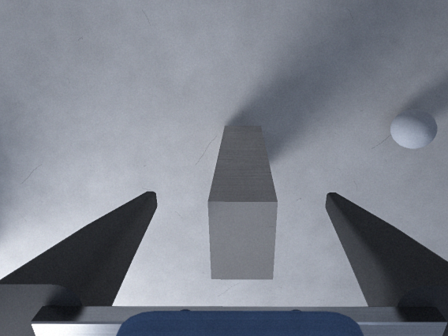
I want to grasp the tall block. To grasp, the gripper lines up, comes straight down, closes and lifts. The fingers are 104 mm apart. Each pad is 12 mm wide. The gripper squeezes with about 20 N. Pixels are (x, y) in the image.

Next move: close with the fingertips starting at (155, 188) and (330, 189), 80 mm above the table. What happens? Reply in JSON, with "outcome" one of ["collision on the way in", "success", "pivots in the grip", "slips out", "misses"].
{"outcome": "success"}
